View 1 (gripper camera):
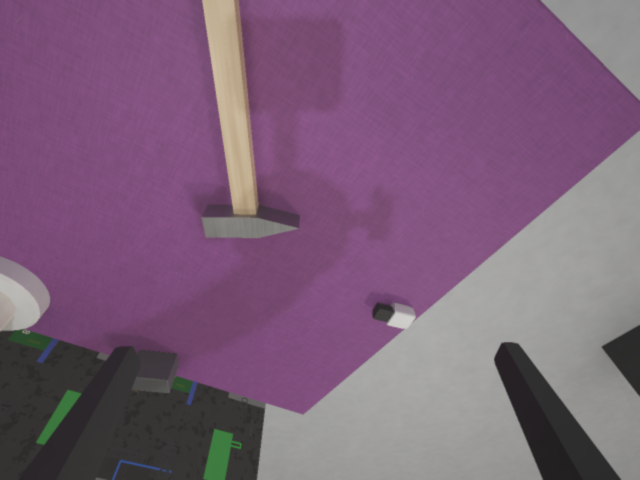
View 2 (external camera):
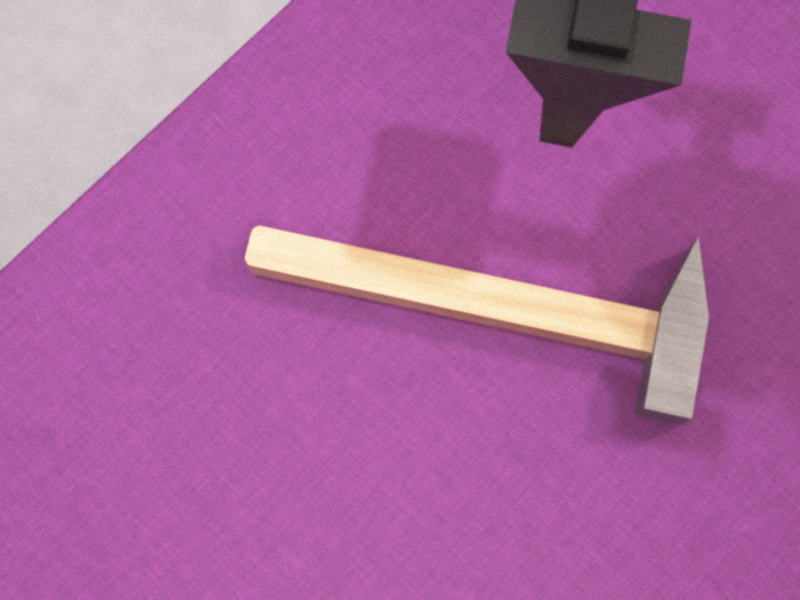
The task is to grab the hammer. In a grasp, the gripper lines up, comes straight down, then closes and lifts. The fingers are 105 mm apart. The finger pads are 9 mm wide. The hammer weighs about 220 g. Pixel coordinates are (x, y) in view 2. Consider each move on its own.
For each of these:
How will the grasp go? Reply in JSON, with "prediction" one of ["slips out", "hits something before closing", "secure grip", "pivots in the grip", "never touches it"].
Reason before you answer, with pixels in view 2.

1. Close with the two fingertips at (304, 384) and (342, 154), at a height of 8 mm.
Way in: clear.
The fingers overlap it by 7 mm from their tips.
Width at the pads: 18 mm
Once gripped, the pads press on it head-on.
Weight: about 220 g
Center of mass: (645, 338), 142 mm horizontally from the middle of where it's gripped
That's more twist than the pads can resist.
Answer: {"prediction": "pivots in the grip"}

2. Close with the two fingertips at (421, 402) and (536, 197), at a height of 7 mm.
Way in: clear.
The fingers overlap it by 8 mm from their tips.
Width at the pads: 21 mm
Once gripped, the pads press on it about 15° from head-on.
Weight: about 220 g
Center of mass: (645, 338), 73 mm horizontally from the middle of where it's gripped
That's more twist than the pads can resist.
Answer: {"prediction": "pivots in the grip"}
